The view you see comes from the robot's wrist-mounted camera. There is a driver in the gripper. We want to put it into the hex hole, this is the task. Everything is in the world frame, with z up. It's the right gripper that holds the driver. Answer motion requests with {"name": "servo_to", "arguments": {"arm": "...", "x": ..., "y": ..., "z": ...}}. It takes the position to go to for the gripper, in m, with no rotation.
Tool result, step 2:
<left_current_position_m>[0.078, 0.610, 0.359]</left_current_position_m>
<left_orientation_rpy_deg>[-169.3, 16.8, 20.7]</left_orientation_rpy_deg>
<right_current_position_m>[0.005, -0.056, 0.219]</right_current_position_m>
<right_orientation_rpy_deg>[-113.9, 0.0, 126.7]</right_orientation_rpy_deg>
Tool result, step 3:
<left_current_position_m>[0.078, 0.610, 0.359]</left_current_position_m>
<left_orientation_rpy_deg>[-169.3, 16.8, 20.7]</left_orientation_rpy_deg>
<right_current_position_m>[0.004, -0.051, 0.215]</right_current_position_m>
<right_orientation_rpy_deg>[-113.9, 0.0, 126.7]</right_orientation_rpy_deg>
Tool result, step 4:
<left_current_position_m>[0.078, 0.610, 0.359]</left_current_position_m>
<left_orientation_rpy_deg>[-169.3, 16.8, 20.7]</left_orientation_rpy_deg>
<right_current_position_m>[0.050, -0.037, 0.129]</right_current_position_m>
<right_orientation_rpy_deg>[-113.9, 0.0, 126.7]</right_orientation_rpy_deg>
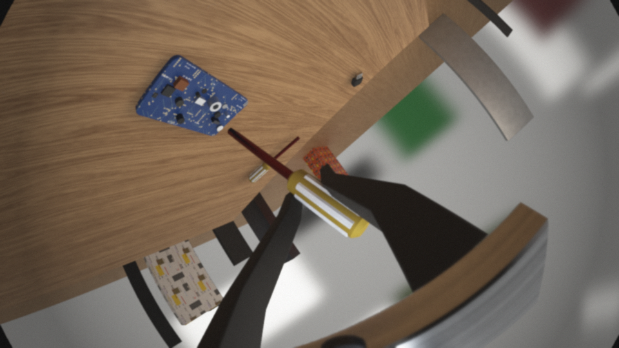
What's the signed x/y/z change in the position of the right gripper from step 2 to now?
[0.045, 0.019, -0.090]
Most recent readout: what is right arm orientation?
[-113.9, 0.0, 126.7]
